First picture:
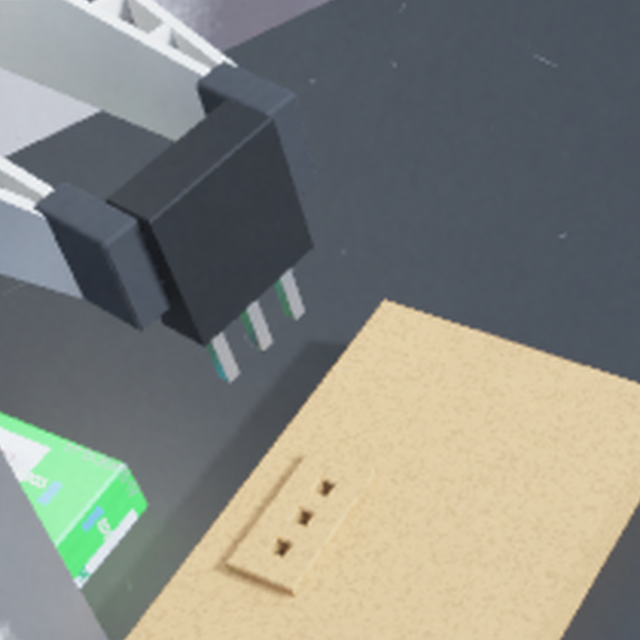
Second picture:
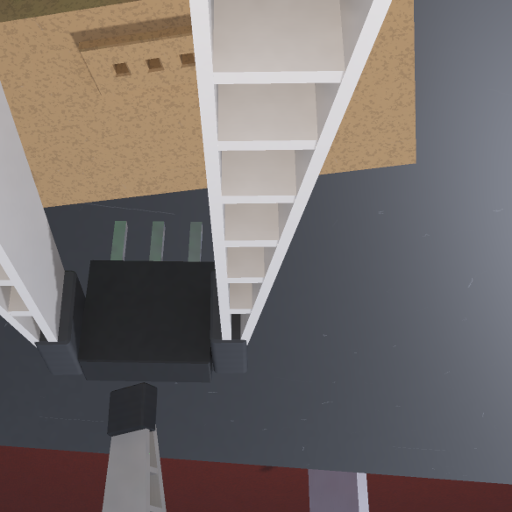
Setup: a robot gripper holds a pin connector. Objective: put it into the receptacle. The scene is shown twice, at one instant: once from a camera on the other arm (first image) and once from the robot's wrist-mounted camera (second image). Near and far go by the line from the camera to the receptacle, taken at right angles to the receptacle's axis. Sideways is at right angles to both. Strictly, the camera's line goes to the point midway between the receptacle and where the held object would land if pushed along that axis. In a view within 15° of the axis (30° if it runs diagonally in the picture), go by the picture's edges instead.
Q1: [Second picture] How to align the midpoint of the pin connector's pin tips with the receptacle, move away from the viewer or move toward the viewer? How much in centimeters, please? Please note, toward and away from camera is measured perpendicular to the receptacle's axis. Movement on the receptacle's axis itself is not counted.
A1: Toward, 0.2 cm

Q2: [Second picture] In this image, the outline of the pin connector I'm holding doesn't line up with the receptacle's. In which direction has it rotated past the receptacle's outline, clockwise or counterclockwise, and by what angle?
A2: Clockwise, 10°.

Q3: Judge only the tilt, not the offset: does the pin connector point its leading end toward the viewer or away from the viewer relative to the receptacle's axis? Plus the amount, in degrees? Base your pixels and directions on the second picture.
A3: Away, 1°

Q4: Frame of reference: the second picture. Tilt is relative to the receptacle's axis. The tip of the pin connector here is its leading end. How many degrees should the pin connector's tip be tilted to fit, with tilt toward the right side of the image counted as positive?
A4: -2°

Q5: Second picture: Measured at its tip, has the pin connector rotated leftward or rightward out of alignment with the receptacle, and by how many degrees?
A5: Rightward, 2°
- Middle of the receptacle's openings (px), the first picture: x=301, y=516
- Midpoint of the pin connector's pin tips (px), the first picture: x=262, y=344
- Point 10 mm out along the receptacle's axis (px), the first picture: x=289, y=482
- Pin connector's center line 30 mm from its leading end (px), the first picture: x=201, y=186
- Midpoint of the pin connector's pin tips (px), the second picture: x=159, y=224
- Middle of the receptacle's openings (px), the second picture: x=153, y=65
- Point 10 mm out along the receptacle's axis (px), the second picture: x=151, y=98
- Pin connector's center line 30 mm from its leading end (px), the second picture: x=148, y=350
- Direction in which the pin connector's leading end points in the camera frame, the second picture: [0.02, -0.88, 0.47]
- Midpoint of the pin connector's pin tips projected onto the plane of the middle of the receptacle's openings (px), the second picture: x=166, y=70
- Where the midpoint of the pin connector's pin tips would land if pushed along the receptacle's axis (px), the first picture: x=318, y=511

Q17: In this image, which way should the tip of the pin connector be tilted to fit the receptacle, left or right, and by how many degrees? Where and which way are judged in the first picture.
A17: Left, 2 degrees
